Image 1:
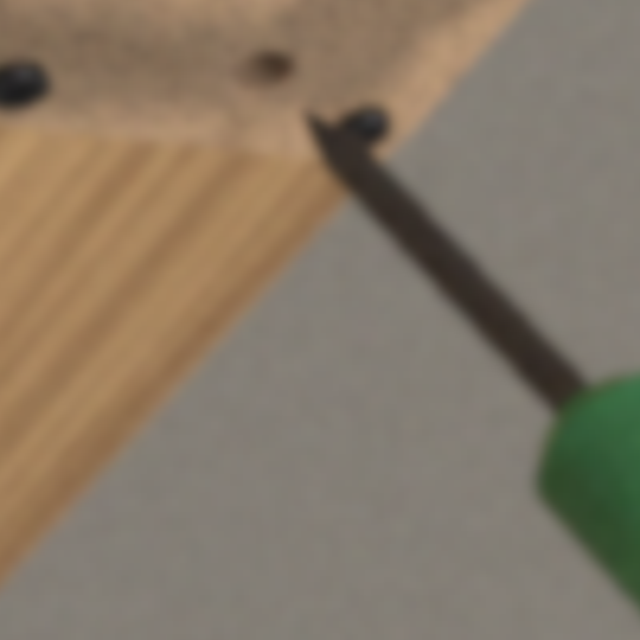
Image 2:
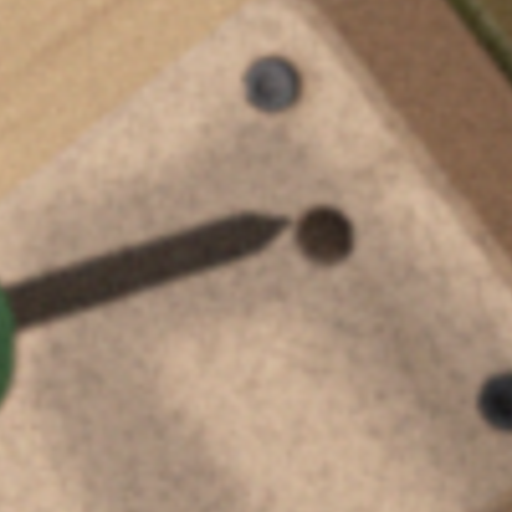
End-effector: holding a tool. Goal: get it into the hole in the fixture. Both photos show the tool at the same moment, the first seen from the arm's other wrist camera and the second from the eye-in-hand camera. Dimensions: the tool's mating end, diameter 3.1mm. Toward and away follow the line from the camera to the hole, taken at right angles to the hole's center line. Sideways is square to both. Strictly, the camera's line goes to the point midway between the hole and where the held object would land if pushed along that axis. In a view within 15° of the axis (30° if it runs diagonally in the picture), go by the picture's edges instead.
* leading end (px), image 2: [290, 219]
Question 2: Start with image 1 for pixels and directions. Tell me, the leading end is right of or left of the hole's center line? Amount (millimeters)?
1.6 mm right
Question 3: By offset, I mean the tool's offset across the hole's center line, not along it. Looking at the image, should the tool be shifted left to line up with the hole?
Yes
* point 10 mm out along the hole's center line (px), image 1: [307, 188]
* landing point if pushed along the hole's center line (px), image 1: [290, 76]
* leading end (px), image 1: [304, 112]
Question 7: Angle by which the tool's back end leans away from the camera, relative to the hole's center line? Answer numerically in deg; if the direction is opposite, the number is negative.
-5
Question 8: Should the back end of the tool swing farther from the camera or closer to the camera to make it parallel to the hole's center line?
farther
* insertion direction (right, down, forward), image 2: [0.47, -0.04, 0.88]
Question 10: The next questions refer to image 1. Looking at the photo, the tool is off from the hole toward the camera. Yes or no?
No
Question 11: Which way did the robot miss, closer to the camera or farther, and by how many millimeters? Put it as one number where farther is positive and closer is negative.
+1.4 mm
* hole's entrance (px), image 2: [325, 236]
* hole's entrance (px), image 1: [261, 73]
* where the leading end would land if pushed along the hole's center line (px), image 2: [305, 211]
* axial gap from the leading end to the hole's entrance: 3.2 mm
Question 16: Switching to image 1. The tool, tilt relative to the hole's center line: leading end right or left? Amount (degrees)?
16° left
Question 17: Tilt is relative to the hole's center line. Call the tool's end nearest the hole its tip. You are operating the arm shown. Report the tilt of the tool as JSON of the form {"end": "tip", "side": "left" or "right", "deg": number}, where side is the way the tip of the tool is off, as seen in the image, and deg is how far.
{"end": "tip", "side": "left", "deg": 16}
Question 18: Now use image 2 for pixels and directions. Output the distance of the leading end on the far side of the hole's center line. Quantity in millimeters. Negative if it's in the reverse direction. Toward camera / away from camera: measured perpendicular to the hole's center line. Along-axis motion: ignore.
0.3
